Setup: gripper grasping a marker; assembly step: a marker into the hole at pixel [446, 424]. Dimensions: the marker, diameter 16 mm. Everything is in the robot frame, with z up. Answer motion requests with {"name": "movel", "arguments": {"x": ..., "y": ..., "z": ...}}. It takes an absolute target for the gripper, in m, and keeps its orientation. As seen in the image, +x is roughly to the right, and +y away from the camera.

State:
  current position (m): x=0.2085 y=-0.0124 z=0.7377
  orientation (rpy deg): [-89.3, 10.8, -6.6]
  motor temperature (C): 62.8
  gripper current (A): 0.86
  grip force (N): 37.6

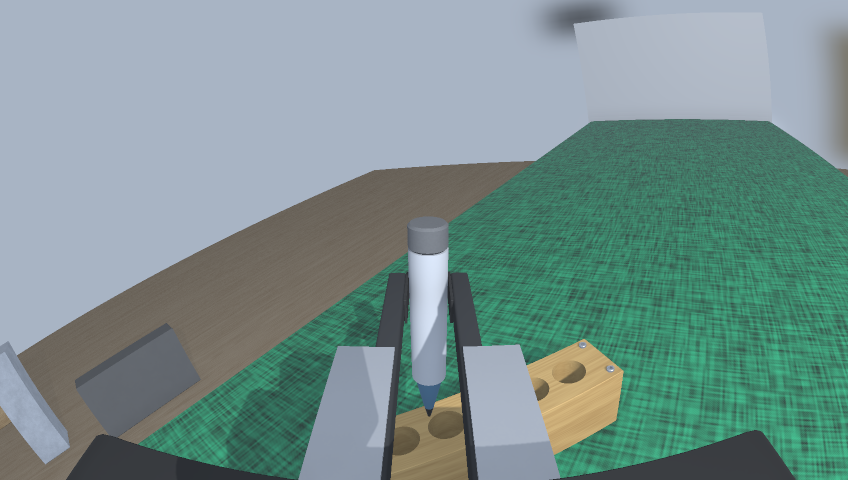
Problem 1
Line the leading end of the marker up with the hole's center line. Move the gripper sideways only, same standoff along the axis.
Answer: {"name": "movel", "arguments": {"x": 0.2163, "y": -0.0169, "z": 0.7377}}
